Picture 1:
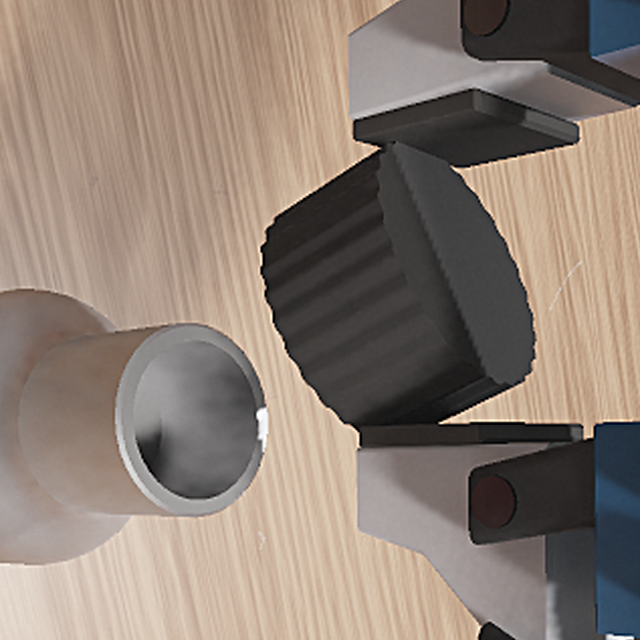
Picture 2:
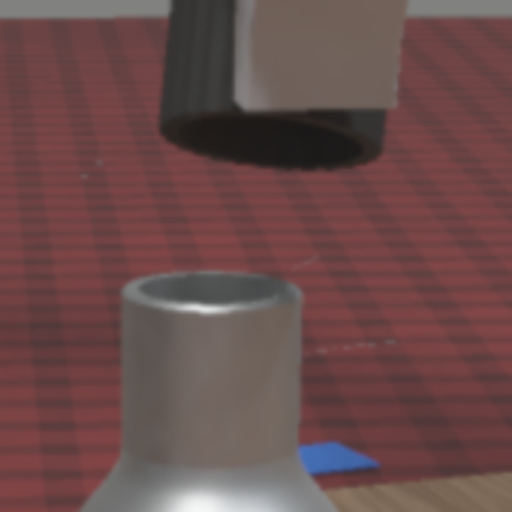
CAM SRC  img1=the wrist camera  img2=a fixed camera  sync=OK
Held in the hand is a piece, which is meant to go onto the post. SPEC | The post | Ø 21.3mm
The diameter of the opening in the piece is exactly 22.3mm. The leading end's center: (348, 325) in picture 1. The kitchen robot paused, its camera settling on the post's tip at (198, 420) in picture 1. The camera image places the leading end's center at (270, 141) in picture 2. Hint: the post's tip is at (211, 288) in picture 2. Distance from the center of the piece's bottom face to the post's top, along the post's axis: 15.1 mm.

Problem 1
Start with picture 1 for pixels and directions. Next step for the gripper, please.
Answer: Swing the piece's tail end 20 degrees down in the image and 11 degrees closer to the camera, pivoting on its leading end. Shift the piece 0.87 cm down in the image and 0.91 cm closer to the camera. Then slide it straight on.
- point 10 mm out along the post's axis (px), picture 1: (260, 417)
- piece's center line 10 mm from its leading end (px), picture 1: (423, 283)
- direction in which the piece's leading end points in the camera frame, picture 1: [-0.78, 0.36, 0.51]
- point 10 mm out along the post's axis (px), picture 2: (213, 201)
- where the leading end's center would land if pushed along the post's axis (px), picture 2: (267, 271)
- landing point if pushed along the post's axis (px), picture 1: (252, 336)
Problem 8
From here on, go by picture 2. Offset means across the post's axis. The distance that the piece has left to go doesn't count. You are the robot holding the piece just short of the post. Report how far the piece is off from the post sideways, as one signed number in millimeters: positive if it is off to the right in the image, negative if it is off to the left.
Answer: +6.6 mm
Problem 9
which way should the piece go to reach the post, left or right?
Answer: left
